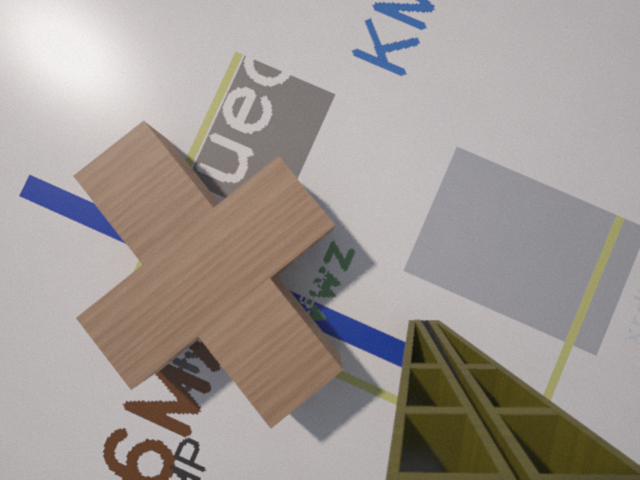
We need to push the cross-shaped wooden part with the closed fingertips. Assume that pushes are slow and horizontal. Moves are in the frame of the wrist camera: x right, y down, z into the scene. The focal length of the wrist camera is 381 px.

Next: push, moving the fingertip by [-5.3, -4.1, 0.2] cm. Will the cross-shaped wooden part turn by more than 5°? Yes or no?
Yes

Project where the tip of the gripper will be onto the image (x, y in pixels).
[257, 214]

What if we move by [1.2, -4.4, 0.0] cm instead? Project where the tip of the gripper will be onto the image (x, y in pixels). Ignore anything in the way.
[460, 206]

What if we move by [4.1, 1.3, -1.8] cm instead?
[593, 411]

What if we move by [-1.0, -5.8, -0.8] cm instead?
[395, 156]
